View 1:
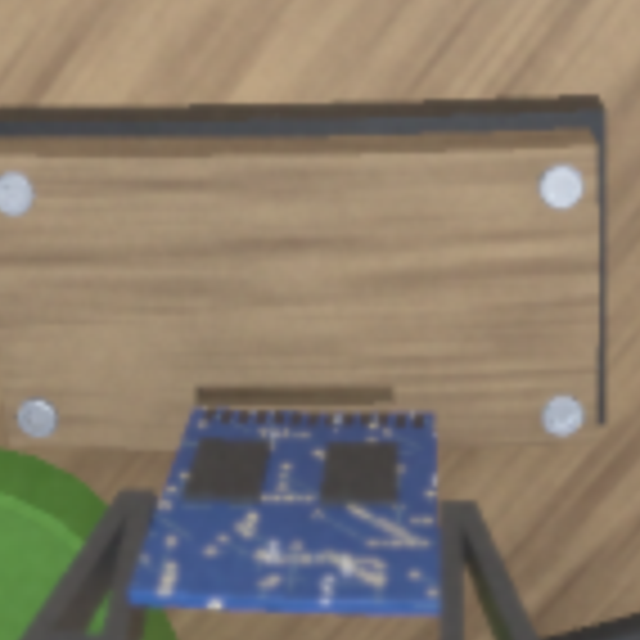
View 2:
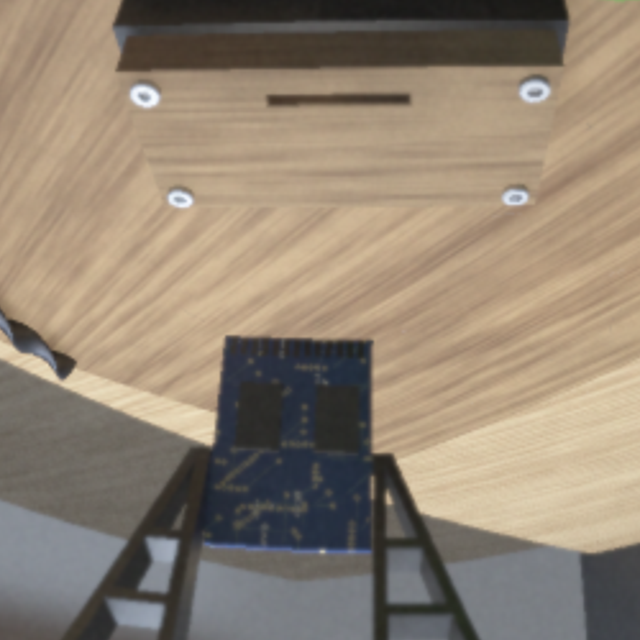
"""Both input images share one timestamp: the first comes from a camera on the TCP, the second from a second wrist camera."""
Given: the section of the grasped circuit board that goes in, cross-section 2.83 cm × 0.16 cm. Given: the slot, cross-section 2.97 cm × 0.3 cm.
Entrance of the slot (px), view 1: (293, 397)
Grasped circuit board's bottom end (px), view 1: (313, 416)
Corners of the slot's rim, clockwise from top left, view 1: (194, 388), (392, 387), (392, 405), (196, 406)
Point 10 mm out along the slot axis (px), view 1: (287, 426)
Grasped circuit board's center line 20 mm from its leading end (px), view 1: (300, 498)
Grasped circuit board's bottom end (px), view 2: (298, 339)
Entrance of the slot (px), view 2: (338, 100)
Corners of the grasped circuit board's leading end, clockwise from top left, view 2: (224, 334), (373, 339), (373, 342), (226, 338)
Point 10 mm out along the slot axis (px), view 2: (337, 137)
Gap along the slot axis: 44.9 mm
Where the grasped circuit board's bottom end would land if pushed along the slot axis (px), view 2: (311, 156)
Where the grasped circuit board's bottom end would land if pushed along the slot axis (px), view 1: (335, 284)
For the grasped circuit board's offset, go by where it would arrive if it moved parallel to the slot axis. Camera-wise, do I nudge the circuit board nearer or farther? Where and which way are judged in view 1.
farther
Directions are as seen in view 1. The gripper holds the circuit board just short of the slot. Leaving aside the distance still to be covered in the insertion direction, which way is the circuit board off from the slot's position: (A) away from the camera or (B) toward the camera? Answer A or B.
B
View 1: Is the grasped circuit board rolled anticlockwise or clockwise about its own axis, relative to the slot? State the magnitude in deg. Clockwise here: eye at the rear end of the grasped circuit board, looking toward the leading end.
Clockwise, 2°
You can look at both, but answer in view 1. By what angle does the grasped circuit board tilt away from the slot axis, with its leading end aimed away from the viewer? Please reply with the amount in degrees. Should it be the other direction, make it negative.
0
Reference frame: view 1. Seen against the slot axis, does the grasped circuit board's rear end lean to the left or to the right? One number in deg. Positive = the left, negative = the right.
0
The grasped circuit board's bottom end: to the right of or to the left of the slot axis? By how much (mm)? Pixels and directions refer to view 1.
Right, 3.1 mm
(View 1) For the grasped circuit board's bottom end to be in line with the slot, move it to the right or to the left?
Left
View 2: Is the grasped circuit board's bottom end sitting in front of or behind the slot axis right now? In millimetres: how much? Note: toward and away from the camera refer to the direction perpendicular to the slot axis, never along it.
Behind, 19.0 mm
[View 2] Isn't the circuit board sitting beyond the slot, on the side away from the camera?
Yes
